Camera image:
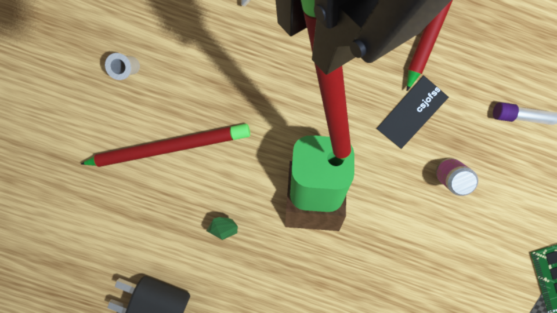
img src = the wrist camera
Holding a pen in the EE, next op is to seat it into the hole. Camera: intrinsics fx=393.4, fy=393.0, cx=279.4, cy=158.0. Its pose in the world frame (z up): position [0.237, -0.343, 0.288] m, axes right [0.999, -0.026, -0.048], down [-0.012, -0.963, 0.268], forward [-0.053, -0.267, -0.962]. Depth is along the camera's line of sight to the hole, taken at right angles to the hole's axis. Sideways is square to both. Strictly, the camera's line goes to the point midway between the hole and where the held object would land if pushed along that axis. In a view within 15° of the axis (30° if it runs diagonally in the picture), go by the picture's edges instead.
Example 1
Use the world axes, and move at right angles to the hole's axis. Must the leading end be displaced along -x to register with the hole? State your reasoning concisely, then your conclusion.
Move right ≈ -4.7 mm, along [0.94, -0.29, 0.18]
Move farther from the camera ≈ 7.4 mm, along [0.33, 0.71, -0.62]
x: -4.7 × 0.94 + 7.4 × 0.33 = -2.0 mm
Answer: yes
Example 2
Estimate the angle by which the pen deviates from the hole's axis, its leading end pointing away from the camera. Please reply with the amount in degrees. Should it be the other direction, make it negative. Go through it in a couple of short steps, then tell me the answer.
Leading end at (343, 160)
50 mm back along its center line: (336, 117)
If it were straight, that would be at (359, 116)
The difference has a component of 7.0 px closer to the camera
At about 1.84 px/mm, that's 7.0 / 1.84 = 3.8 mm
Its tail end leans asin(3.8 / 50) = 4° that way, so its leading end points farther from the camera
Answer: +4
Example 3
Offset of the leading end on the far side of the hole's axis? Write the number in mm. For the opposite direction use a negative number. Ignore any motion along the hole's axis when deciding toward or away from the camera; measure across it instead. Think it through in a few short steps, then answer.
Leading end at (343, 160), hole at (335, 158)
Gap along the axis ≈ 16.9 mm
Pushed straight in, it lands at (339, 171)
Its miss has a component of 10.8 px closer to the camera
Scale that way ≈ 1.45 px/mm
Offset = 10.8 / 1.45 = 7.4 mm
Answer: -7.4
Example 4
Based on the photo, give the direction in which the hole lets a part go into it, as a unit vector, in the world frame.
[-0.05, -0.64, -0.76]
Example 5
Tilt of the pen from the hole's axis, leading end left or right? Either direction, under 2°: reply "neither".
right
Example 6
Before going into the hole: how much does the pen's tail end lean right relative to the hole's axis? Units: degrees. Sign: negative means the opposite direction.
-11
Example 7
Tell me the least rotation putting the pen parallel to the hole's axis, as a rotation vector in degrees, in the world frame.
[0, 9, -8]
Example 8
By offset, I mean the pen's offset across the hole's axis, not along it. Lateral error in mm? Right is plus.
4.7 mm
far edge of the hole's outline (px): (338, 151)
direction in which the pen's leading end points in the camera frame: [0.21, 0.40, 0.89]
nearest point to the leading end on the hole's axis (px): (339, 146)
